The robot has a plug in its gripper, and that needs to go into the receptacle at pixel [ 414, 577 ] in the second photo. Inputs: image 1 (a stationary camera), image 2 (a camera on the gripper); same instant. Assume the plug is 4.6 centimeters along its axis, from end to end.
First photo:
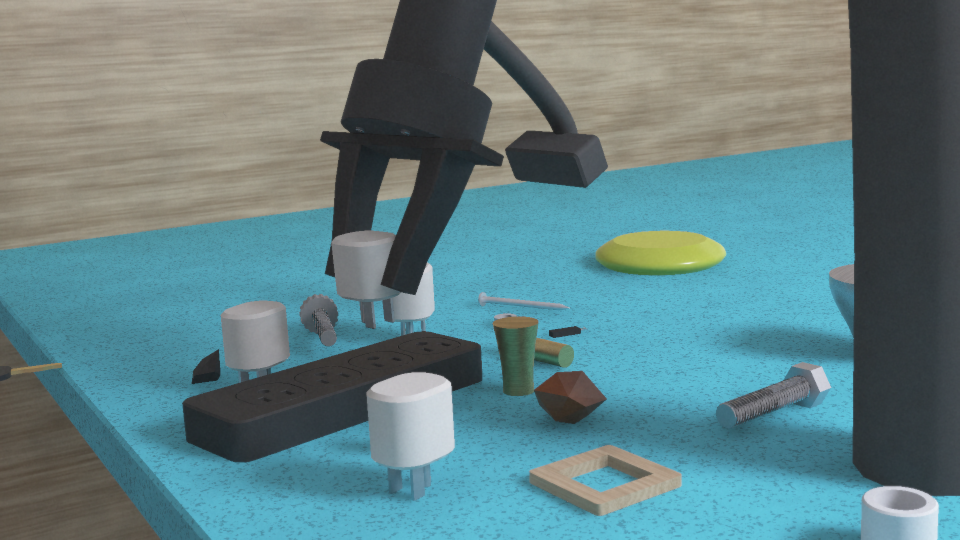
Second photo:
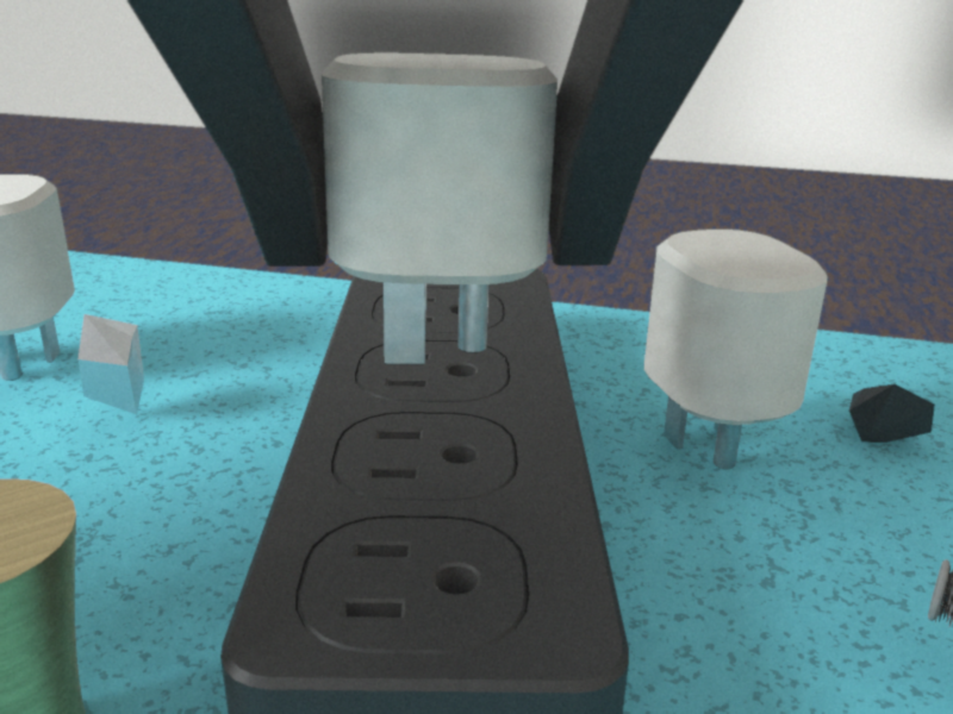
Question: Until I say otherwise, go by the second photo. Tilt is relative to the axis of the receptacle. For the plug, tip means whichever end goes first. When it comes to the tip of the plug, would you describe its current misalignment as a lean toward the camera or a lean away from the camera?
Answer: Toward
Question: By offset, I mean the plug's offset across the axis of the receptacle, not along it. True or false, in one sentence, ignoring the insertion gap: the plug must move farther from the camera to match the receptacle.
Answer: False, it must not move farther from the camera.
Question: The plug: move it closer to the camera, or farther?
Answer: Closer
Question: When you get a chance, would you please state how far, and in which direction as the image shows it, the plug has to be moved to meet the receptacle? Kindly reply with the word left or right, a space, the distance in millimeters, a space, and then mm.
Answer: left 3.6 mm
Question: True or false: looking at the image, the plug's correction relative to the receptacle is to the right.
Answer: False
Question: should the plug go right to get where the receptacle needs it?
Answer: no
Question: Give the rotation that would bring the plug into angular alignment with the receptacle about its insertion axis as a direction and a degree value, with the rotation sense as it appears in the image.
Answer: clockwise 2 deg
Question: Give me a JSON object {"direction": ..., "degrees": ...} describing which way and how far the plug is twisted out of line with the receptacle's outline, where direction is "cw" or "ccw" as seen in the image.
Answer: {"direction": "ccw", "degrees": 2}
